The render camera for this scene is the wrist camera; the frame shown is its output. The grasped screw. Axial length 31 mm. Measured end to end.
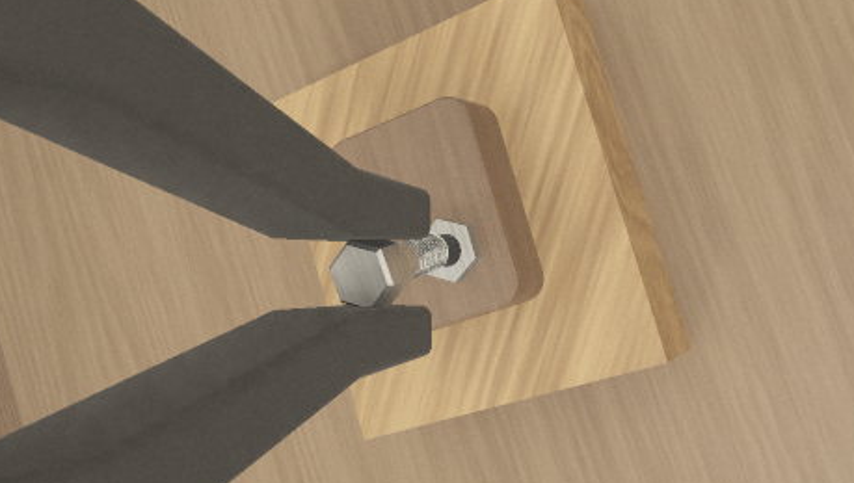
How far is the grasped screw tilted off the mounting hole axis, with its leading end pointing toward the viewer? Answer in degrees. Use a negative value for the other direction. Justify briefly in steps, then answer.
Leading end at (433, 251)
30 mm back along its center line: (360, 276)
If it were straight, that would be at (359, 255)
The difference has a component of 0.9 px away from the viewer
At about 4.53 px/mm, that's 0.9 / 4.53 = 0.2 mm
Its tail end leans asin(0.2 / 30) = 0° that way
Answer: 0
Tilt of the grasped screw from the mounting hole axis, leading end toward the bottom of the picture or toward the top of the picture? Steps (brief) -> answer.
Leading end at (433, 251)
30 mm back along its center line: (360, 276)
If it were straight, that would be at (359, 255)
The difference has a component of 20.4 px toward the bottom of the picture
At about 5.32 px/mm, that's 20.4 / 5.32 = 3.8 mm
Its tail end leans asin(3.8 / 30) = 7° that way, so its leading end points toward the top of the picture
Answer: Up
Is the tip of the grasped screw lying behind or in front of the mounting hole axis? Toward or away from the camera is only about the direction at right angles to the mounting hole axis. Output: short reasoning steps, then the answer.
Leading end at (433, 251), mounting hole at (445, 250)
Gap along the axis ≈ 27.0 mm
Pushed straight in, it lands at (484, 247)
Its miss has a component of 39.0 px toward the viewer
Scale that way ≈ 3.68 px/mm
Offset = 39.0 / 3.68 = 10.6 mm
Answer: In front
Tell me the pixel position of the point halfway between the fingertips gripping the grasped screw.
(383, 272)
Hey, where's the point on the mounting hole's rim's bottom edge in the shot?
(447, 267)
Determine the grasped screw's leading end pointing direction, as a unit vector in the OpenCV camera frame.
[0.43, -0.17, 0.88]
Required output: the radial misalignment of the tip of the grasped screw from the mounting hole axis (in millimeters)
10.6
